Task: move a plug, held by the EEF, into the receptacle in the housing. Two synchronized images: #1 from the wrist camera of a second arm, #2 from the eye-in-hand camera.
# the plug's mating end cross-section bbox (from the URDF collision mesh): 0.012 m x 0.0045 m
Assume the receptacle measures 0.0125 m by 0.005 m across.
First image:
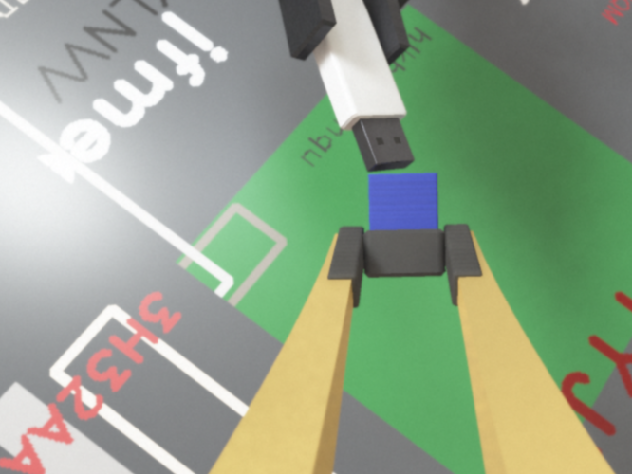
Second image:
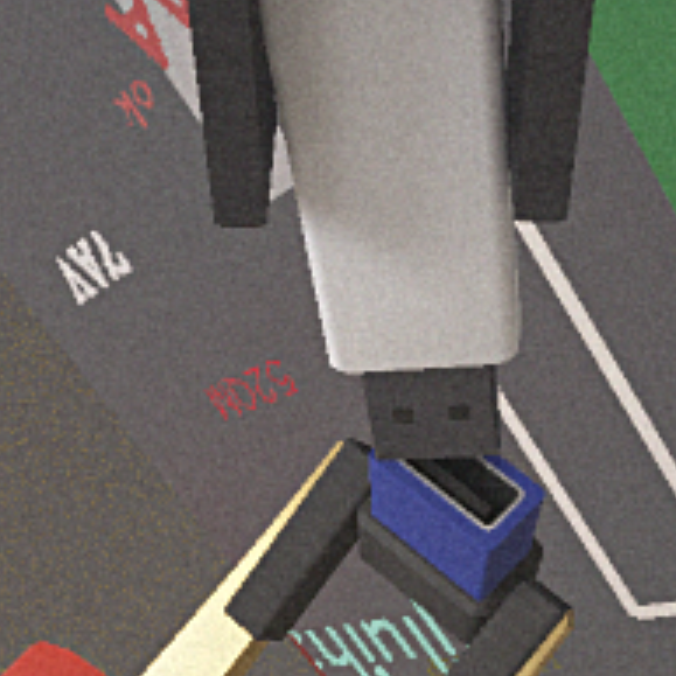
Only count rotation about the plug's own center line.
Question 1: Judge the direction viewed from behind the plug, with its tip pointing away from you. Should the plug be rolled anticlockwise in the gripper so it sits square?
yes

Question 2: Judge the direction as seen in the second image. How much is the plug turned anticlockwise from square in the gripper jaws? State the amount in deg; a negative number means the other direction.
-5
